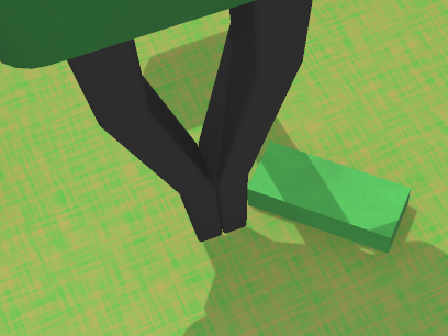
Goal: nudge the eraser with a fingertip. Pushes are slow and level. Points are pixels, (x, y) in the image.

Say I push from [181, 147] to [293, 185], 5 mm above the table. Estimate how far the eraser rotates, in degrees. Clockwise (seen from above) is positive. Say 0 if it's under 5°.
0
